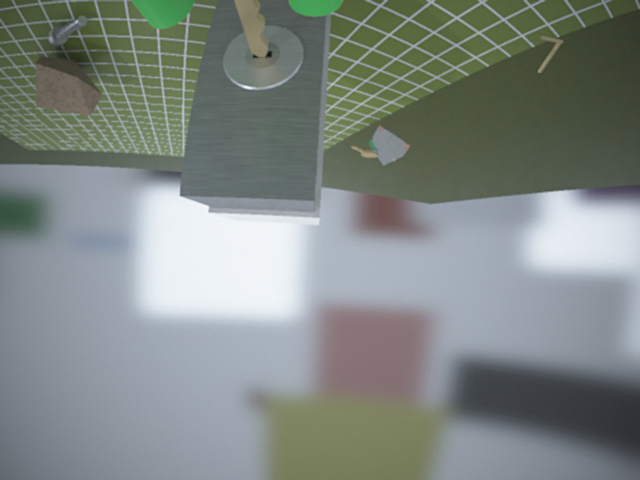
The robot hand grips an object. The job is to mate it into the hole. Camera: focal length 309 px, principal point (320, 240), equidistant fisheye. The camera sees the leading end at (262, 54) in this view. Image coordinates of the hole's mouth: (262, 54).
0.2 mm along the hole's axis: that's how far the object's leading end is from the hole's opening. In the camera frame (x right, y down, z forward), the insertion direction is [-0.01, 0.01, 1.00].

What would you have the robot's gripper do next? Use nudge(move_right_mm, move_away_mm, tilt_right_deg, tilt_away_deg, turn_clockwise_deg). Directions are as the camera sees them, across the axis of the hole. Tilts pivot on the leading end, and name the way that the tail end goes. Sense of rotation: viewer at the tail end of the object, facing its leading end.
nudge(0.0, 0.0, 0, 0, 0)
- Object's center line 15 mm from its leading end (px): (255, 29)
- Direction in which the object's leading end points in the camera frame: [-0.02, 0.01, 1.00]
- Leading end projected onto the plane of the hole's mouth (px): (262, 54)
